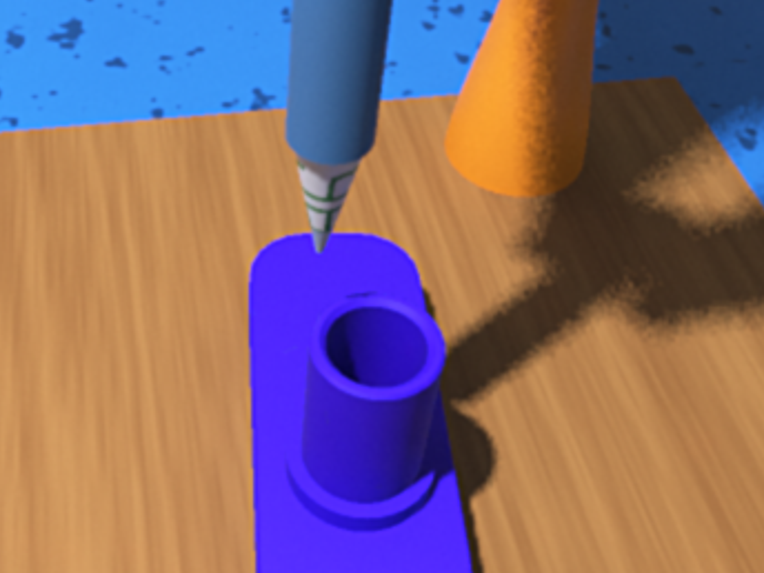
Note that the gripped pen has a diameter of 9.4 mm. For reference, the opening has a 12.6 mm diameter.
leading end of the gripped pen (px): [319, 250]
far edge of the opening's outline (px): [380, 302]
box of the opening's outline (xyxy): [325, 302, 429, 383]
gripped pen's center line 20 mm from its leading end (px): [332, 114]
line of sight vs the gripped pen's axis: 45°
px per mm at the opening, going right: 8.3
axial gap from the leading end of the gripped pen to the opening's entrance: 0.012 m
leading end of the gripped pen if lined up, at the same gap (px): [387, 277]
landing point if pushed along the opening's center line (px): [314, 315]
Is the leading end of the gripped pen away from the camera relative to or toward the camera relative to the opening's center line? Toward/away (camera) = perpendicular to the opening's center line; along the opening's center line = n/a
away
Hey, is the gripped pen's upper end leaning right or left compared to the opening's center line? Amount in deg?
0°
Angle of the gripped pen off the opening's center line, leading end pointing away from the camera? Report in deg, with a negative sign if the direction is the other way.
-1
